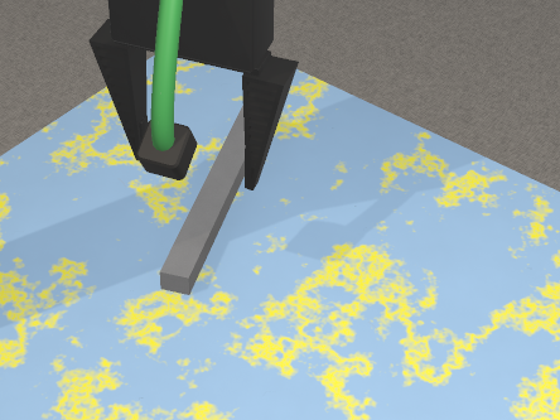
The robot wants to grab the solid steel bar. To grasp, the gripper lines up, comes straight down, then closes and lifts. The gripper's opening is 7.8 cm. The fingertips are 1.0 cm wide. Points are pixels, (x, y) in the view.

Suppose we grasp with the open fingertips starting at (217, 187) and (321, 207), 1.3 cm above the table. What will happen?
A finger hits the solid steel bar on the way in.
